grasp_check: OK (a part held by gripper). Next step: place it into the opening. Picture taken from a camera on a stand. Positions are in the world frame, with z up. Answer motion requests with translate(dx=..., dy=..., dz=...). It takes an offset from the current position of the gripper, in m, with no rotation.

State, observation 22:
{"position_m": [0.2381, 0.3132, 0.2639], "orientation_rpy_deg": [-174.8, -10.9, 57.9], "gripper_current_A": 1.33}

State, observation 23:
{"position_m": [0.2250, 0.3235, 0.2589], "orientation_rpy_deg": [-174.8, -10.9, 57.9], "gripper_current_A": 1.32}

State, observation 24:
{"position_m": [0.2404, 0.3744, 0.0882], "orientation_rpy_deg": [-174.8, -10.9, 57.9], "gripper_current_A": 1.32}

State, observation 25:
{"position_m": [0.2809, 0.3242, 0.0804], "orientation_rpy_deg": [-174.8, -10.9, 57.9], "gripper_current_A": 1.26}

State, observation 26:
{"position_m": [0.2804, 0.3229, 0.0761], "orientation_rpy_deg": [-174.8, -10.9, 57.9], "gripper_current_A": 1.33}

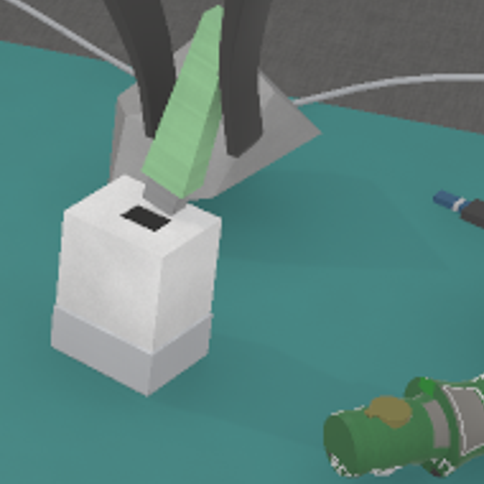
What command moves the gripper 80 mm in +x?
translate(dx=0.0800, dy=0.0000, dz=0.0000)
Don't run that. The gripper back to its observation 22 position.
translate(dx=-0.0423, dy=-0.0097, dz=0.1878)
